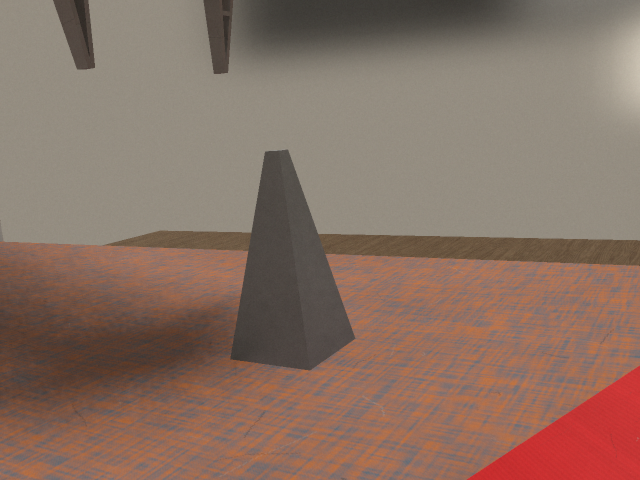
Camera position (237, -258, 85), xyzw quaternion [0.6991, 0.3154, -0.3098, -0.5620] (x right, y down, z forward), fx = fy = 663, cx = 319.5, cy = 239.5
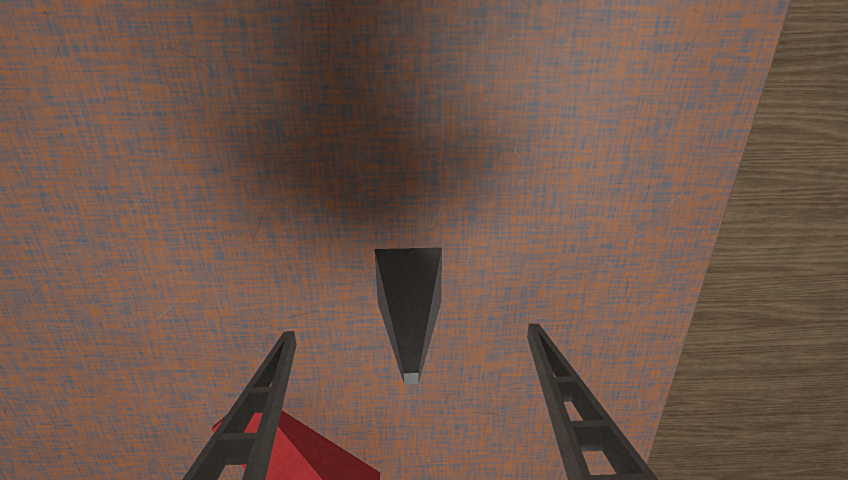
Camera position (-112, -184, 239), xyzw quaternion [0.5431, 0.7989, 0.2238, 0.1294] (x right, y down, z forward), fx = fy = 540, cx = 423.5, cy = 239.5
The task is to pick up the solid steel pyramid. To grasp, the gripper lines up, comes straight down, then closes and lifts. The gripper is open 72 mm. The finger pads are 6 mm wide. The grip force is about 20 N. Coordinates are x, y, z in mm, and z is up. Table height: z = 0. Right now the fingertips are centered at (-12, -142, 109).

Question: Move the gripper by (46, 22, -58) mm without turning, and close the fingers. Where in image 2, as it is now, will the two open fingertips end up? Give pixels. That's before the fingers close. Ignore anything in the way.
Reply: (339, 340) and (498, 334)

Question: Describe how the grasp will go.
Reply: It's held firmly, and lifts cleanly.

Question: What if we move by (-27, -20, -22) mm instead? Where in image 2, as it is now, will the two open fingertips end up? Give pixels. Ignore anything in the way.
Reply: (268, 211) and (496, 205)

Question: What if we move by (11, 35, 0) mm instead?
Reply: (389, 389) and (605, 382)

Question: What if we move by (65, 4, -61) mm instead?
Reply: (289, 355) and (445, 350)

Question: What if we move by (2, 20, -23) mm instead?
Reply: (359, 313) and (561, 307)
